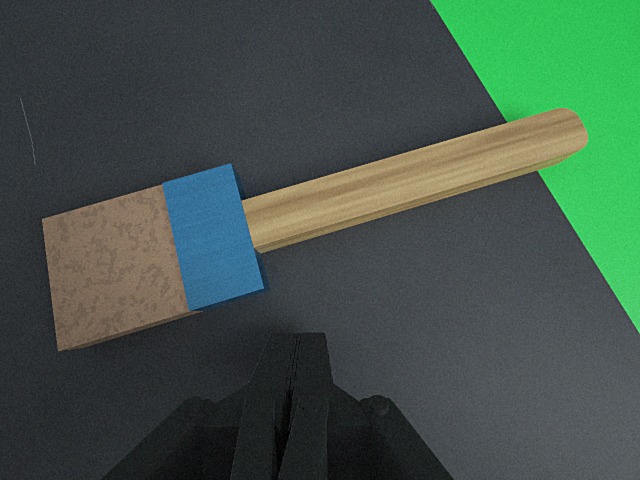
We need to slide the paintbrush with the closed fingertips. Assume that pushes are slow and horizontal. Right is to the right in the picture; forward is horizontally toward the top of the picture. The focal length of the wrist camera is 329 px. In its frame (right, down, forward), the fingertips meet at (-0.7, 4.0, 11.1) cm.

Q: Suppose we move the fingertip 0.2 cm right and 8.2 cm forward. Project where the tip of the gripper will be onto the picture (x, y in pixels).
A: (307, 137)

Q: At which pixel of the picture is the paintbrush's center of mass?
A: (268, 222)

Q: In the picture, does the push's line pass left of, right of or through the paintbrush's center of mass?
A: Right of it

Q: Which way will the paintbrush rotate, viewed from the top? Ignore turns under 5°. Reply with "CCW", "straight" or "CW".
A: CCW

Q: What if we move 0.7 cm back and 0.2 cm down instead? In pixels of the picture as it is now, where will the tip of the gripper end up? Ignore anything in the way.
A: (299, 380)

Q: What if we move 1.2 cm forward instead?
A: (299, 320)
